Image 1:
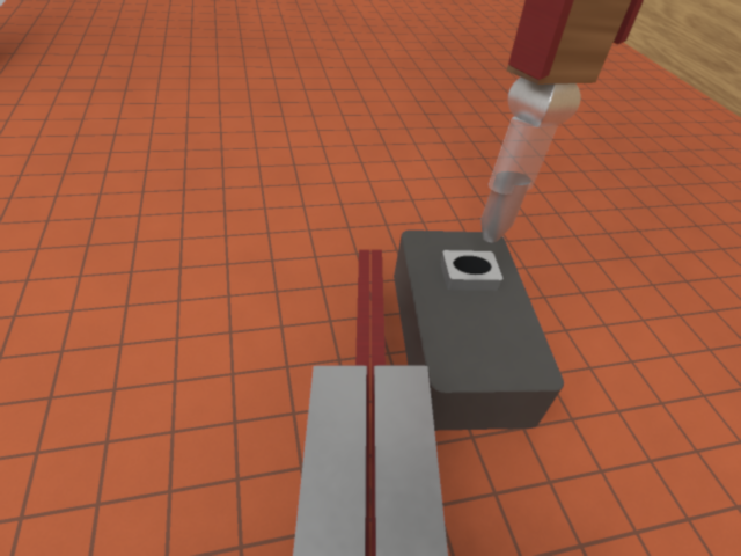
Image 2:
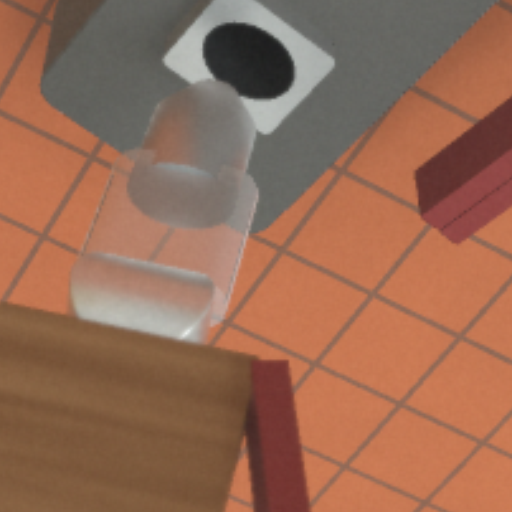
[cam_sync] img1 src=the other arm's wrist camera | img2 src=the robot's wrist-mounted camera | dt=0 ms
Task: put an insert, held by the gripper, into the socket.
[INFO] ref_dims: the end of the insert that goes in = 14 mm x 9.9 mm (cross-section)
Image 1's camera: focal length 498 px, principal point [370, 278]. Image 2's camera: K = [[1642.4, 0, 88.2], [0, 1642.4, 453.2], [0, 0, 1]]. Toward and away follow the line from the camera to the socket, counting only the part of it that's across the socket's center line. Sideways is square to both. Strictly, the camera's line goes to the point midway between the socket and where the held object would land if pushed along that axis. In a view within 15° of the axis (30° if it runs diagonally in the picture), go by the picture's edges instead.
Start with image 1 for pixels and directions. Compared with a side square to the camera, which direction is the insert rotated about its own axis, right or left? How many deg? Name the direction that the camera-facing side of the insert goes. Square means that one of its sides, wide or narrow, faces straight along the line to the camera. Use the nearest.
left, 32 degrees
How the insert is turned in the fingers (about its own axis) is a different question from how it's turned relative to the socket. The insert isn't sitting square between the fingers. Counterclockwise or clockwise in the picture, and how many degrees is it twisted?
Clockwise, 4°
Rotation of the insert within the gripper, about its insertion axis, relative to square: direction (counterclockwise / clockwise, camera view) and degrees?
clockwise, 4°
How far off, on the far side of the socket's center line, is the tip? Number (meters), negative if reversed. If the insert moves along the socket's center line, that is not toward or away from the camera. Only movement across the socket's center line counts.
0.0035
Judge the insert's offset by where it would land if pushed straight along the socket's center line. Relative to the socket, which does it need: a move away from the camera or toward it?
toward
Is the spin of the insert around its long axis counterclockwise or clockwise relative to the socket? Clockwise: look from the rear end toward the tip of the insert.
counterclockwise
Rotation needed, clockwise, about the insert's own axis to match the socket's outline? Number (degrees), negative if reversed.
31
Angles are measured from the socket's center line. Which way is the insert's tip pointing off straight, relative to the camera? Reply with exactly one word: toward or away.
toward
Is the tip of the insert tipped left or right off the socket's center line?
left
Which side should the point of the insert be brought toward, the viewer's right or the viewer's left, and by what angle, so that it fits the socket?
The viewer's right, 2°
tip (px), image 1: [490, 238]
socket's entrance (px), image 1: [472, 264]
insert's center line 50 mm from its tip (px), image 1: [544, 97]
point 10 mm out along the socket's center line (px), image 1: [479, 244]
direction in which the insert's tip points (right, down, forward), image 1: [-0.18, 0.80, 0.58]
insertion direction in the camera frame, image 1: [-0.10, 0.71, 0.69]
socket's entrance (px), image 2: [248, 61]
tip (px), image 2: [214, 94]
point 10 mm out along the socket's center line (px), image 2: [248, 98]
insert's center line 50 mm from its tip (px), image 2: [135, 332]
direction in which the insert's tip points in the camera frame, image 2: [0.23, -0.70, 0.68]
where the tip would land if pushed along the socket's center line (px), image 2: [216, 53]
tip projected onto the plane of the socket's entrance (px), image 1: [482, 261]
